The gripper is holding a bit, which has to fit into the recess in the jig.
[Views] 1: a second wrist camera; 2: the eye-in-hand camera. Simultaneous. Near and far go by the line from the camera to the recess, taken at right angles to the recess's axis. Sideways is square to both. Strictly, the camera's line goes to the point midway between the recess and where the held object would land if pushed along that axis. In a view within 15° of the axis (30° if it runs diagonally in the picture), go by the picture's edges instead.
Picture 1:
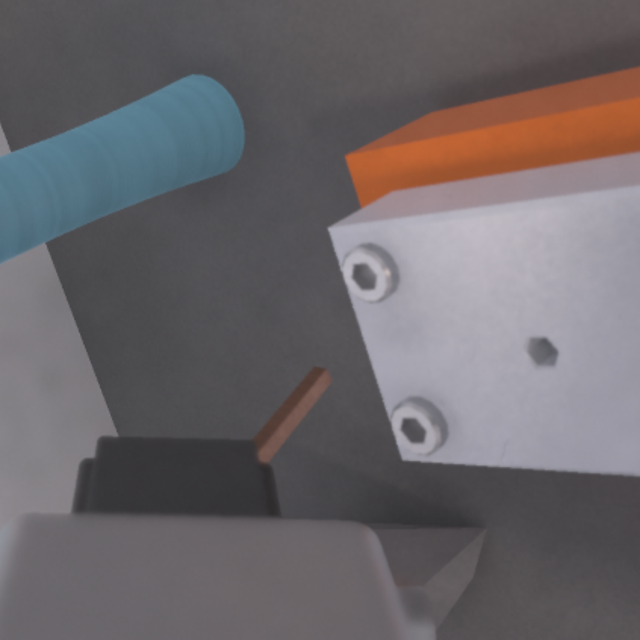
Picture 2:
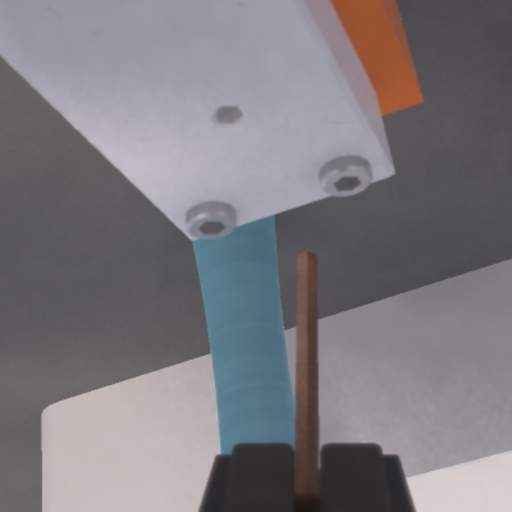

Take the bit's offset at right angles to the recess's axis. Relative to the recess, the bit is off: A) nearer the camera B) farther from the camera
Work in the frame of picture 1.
B
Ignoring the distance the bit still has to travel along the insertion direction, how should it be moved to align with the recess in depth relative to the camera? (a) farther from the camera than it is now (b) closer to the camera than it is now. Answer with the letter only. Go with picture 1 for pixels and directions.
b
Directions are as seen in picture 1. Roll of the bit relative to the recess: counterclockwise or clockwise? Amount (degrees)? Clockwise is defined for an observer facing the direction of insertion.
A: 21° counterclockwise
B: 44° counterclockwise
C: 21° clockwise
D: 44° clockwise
C
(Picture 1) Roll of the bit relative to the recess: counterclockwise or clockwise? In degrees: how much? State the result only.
clockwise, 21°
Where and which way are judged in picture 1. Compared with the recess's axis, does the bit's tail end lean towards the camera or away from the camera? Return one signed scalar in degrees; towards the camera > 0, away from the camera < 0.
19
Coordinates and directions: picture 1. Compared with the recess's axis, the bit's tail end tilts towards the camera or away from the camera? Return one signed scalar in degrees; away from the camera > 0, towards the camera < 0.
-19
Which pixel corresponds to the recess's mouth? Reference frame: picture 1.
(541, 353)
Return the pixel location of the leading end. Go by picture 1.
(320, 377)
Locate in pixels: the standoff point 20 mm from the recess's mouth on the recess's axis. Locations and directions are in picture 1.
(437, 442)
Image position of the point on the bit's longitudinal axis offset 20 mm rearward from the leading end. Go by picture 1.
(259, 451)
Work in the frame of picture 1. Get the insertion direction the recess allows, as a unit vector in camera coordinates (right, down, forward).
[0.69, -0.31, 0.65]
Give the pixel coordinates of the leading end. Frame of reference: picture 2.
(307, 258)
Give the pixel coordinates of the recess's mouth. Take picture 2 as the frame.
(228, 117)
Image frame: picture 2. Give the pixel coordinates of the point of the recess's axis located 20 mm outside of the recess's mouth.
(249, 270)
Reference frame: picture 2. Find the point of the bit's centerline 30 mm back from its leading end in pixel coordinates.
(307, 445)
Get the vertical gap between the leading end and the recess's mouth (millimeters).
6.7 mm
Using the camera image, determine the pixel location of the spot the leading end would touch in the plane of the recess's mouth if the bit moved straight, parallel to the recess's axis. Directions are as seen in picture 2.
(299, 215)
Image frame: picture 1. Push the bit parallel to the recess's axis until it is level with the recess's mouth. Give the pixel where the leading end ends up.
(354, 353)
